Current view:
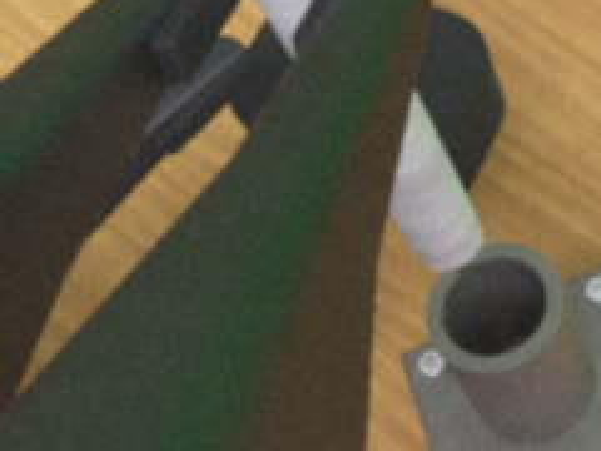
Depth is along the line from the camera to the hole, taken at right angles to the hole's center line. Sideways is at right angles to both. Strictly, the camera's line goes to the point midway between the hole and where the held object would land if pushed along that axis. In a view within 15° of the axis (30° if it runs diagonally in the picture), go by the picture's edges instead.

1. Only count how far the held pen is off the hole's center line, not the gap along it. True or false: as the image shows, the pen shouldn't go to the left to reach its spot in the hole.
True
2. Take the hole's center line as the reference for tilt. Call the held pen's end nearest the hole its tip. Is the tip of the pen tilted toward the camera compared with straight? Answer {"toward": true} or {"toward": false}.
{"toward": false}
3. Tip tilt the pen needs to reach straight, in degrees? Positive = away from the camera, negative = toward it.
-2°
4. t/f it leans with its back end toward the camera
true
